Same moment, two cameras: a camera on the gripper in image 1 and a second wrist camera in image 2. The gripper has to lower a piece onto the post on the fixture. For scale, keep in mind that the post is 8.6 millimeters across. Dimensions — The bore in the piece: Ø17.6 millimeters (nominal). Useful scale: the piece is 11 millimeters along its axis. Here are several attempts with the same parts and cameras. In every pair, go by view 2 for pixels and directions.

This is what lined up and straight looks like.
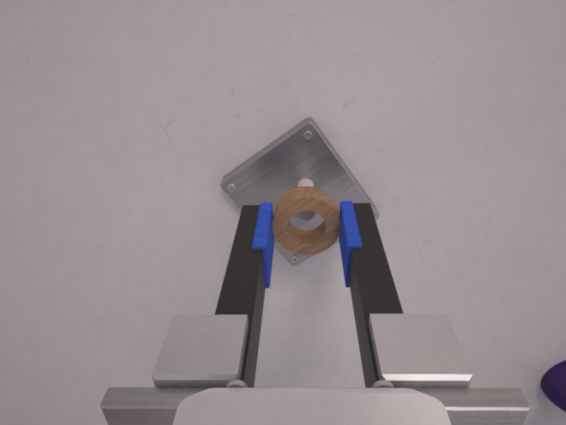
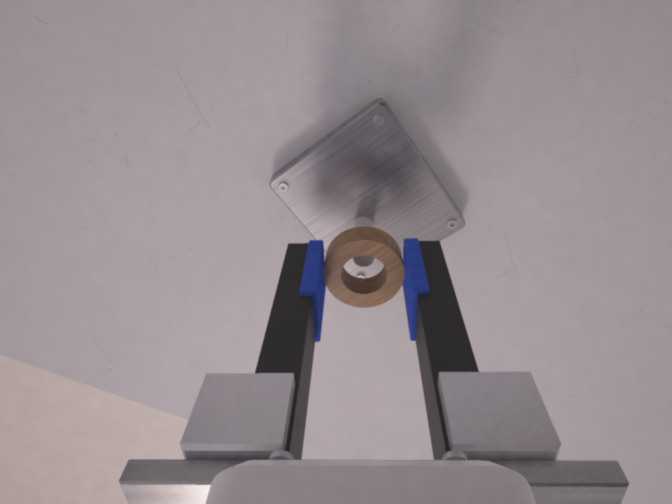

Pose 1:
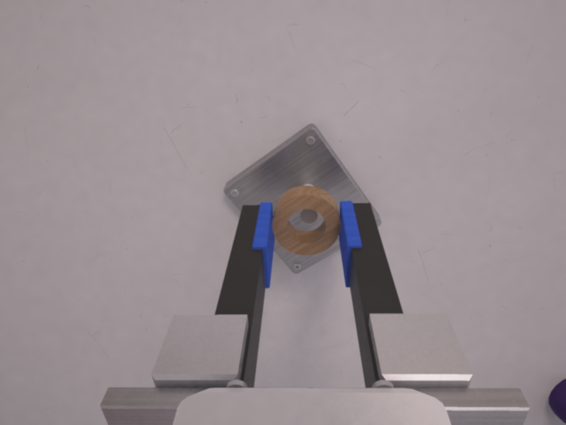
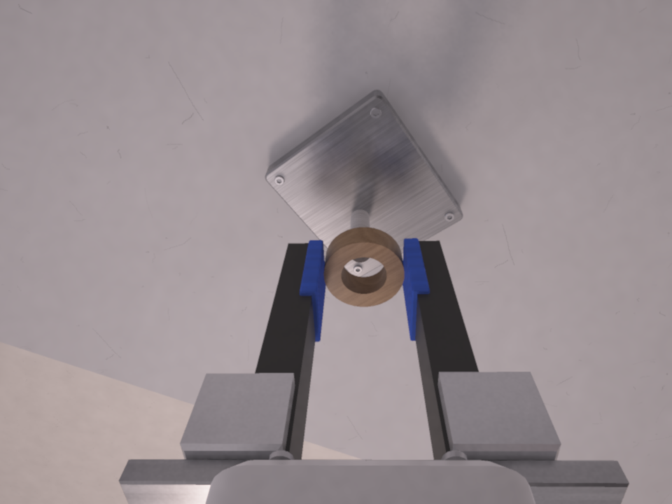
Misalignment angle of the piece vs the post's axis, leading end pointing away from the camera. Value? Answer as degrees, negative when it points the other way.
0

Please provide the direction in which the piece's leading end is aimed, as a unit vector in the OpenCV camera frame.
[0.03, -0.55, 0.83]

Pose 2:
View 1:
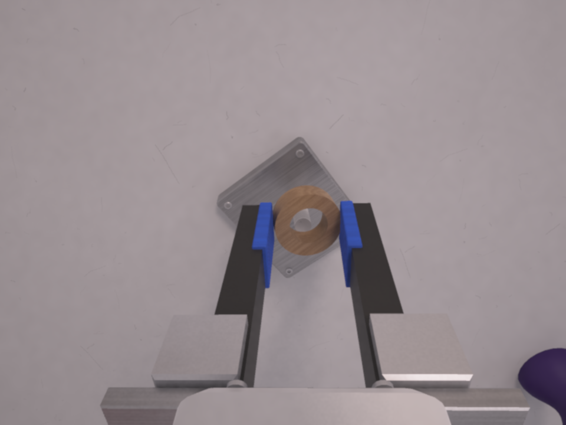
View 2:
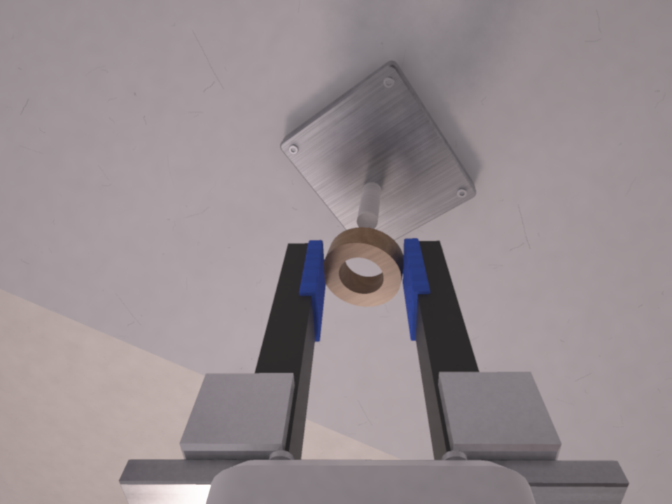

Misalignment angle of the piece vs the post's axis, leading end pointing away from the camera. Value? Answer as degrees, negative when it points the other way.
-3

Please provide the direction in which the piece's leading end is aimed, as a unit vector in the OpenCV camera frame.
[0.21, -0.56, 0.80]

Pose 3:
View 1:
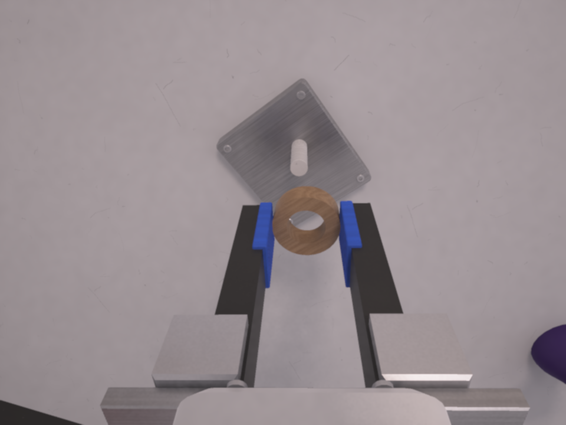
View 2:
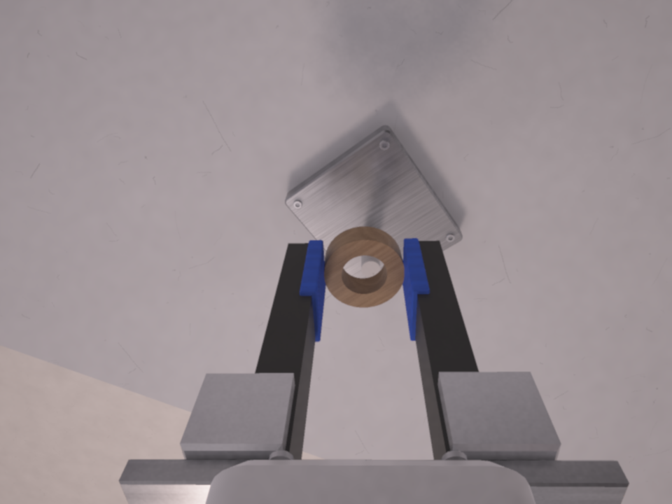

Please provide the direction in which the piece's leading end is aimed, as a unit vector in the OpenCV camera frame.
[0.00, -0.50, 0.87]
